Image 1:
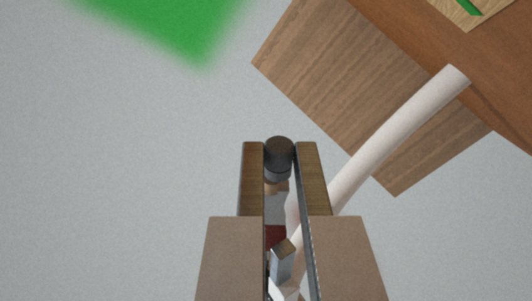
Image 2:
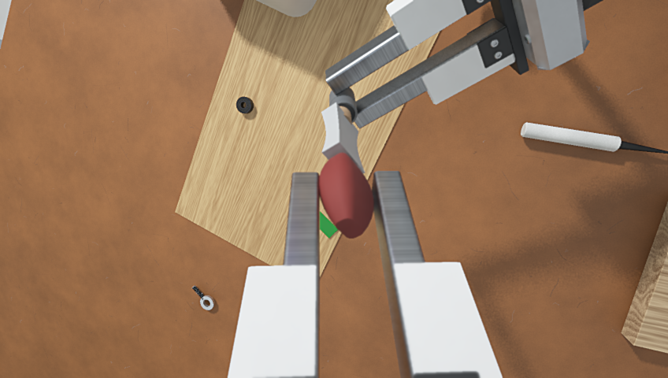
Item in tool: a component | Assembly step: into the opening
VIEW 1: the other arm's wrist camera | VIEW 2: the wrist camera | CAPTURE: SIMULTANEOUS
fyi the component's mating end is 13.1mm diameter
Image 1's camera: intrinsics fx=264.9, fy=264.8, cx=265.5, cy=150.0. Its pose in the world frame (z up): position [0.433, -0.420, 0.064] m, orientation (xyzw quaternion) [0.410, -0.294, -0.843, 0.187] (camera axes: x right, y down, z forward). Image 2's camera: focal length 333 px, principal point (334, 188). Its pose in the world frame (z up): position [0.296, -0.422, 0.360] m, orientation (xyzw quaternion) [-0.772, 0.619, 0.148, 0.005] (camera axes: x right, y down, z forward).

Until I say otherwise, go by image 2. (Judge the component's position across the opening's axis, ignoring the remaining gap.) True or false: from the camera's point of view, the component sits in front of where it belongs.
True
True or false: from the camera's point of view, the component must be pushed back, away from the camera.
True
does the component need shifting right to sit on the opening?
yes
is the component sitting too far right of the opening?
no
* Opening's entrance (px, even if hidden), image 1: (277, 172)
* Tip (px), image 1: (271, 177)
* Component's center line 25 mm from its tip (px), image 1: (270, 201)
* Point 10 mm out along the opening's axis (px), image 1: (277, 182)
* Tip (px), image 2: (340, 115)
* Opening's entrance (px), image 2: (343, 114)
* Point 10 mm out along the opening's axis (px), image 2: (344, 123)
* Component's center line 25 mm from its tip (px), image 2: (341, 138)
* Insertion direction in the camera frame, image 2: [-0.03, -0.68, 0.74]
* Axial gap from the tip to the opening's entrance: 5.8 mm
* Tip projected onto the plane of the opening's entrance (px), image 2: (339, 110)
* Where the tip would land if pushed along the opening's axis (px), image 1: (271, 171)
